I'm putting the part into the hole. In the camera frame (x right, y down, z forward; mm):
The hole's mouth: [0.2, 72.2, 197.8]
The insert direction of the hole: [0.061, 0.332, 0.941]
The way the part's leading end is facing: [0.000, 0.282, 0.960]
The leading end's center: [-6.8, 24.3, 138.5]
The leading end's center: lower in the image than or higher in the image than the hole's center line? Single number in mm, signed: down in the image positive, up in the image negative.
-25.4

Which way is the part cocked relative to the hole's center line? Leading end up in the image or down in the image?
up

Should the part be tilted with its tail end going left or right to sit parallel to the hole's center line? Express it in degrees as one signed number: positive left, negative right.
4

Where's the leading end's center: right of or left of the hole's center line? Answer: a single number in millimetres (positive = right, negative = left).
-2.6
